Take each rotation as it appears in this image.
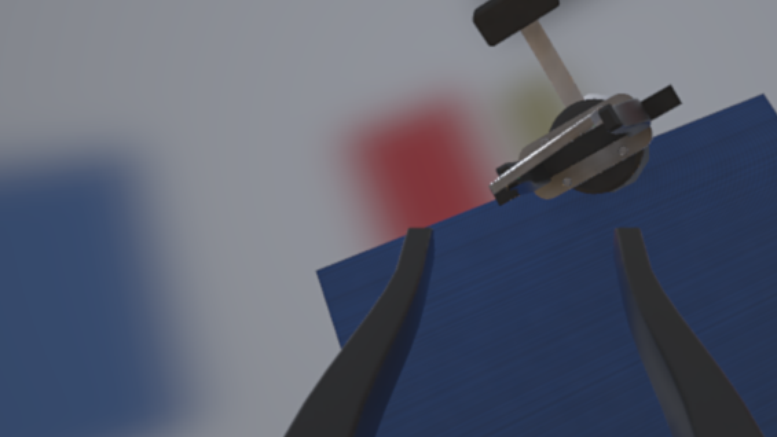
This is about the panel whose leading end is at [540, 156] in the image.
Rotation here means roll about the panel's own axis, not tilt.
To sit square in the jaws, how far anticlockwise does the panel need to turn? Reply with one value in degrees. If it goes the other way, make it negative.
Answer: -5

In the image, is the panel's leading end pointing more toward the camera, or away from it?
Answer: Toward

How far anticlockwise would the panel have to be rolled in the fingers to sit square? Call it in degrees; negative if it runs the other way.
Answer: -5
